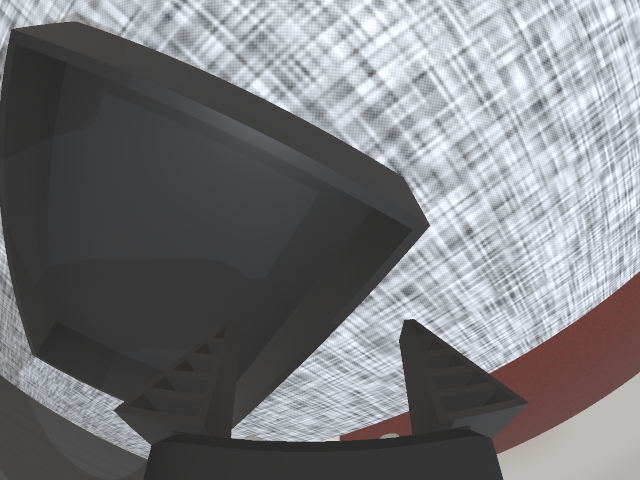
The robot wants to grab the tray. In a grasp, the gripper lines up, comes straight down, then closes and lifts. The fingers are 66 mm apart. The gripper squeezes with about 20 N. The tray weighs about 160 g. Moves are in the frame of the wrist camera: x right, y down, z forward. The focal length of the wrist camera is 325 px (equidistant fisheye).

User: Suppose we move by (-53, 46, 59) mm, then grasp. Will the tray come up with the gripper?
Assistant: Yes.

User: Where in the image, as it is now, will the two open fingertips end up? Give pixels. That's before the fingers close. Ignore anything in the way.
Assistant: (184, 370) and (286, 375)
